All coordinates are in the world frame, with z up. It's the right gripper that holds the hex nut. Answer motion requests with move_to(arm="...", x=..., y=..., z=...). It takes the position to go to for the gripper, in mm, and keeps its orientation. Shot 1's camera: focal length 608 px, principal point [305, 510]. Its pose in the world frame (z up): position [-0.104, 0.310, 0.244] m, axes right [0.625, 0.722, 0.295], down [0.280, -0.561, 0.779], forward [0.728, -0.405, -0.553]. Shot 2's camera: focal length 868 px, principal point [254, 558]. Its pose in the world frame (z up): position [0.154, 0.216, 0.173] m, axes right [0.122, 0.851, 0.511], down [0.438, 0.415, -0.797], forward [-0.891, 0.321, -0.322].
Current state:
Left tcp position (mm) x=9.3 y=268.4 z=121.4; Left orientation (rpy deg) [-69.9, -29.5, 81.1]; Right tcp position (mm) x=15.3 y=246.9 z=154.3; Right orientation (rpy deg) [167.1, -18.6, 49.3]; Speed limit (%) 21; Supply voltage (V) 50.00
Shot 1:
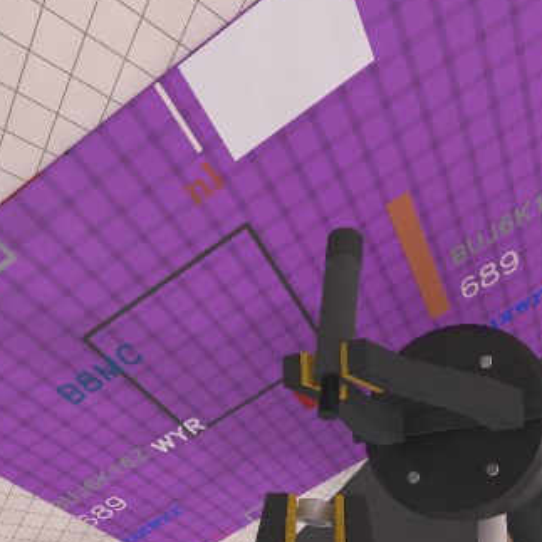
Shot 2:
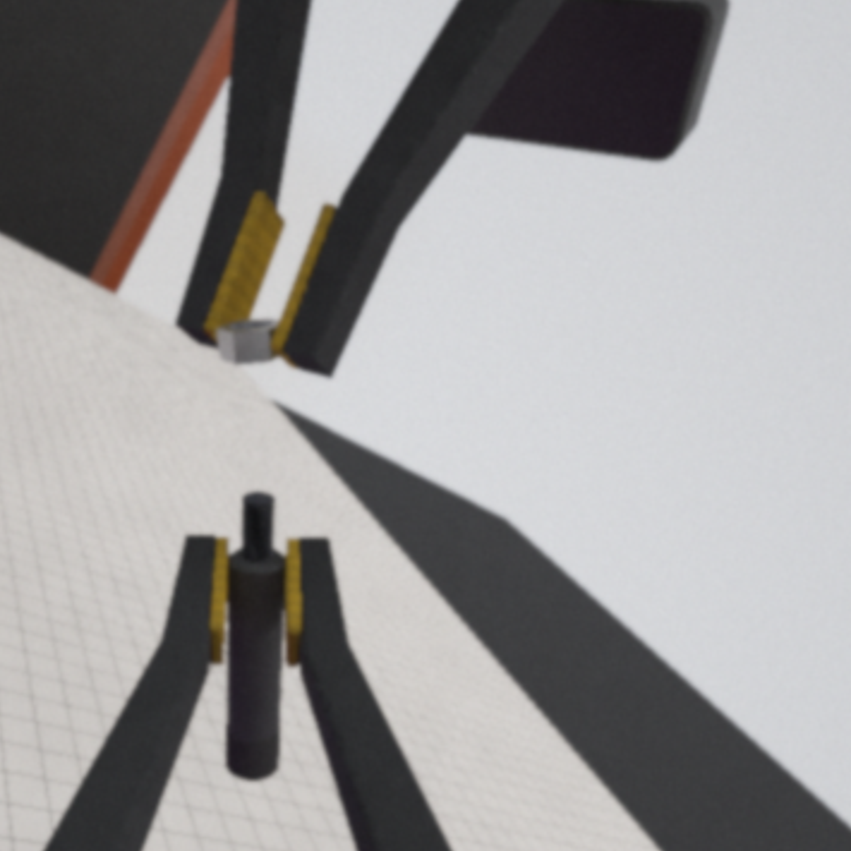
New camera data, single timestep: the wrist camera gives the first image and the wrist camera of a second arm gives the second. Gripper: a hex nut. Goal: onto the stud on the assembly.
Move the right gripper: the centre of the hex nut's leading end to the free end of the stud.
move_to(arm="right", x=14.1, y=260.5, z=133.6)
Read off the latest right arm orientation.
[167.1, -18.6, 49.3]
